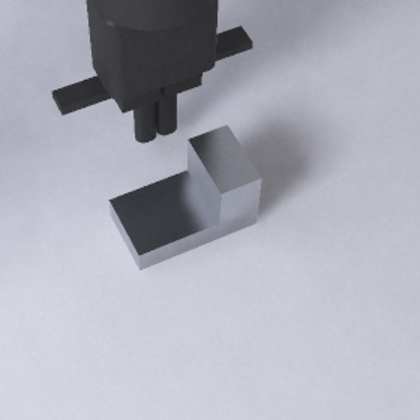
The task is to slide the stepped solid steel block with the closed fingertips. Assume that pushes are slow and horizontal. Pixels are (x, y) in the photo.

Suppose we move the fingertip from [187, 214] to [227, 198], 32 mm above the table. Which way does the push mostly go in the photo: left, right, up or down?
right

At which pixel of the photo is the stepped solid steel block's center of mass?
[198, 197]

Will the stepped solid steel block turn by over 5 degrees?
Yes
